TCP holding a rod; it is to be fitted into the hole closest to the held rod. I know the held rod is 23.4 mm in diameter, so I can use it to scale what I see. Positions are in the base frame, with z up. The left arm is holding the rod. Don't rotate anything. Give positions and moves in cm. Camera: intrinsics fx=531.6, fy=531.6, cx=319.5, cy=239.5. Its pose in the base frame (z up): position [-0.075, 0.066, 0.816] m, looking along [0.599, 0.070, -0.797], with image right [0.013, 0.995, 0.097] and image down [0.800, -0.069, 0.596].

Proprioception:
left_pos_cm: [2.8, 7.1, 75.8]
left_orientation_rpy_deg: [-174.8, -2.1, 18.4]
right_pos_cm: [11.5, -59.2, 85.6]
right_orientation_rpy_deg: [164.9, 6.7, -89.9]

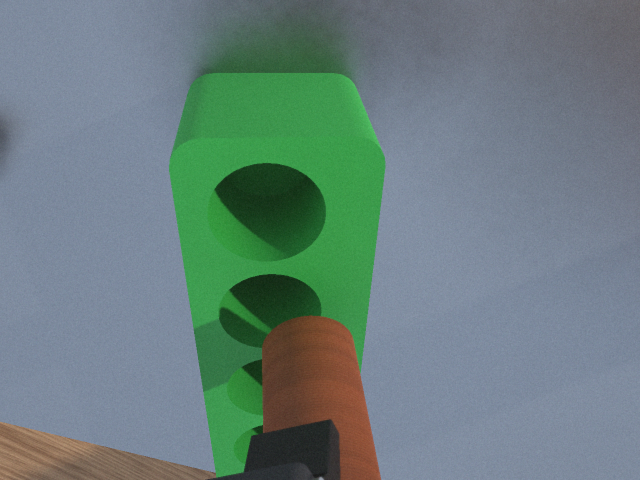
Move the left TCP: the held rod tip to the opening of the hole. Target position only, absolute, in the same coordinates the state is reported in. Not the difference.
[2.4, 6.2, 75.0]
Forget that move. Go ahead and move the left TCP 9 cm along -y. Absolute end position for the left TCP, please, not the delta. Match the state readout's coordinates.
[2.8, -1.9, 75.8]
